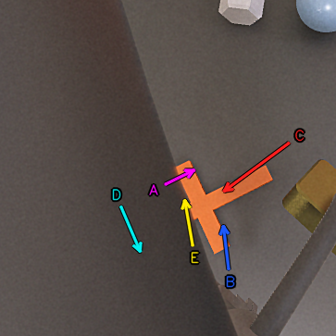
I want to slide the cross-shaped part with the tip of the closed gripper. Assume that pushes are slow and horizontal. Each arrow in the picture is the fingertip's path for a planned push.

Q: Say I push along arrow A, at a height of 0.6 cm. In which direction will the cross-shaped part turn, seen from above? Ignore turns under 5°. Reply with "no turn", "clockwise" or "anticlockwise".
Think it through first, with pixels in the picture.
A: The push goes from (165, 184) to (193, 170).
In the picture, it goes mostly right.
The center of mass is at (202, 206).
The push's line passes above the center of mass.
Pushing right, above the center of mass, turns it clockwise.
Answer: clockwise
